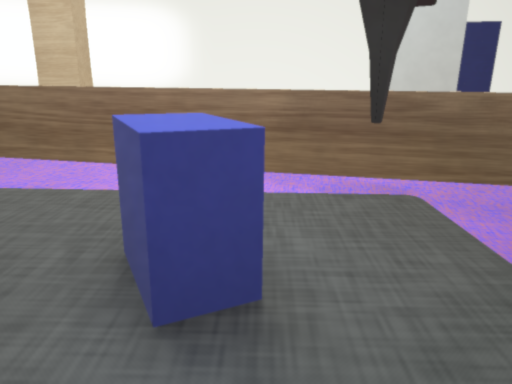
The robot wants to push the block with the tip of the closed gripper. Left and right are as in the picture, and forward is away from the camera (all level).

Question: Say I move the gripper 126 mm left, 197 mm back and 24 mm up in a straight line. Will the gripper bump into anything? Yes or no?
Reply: No
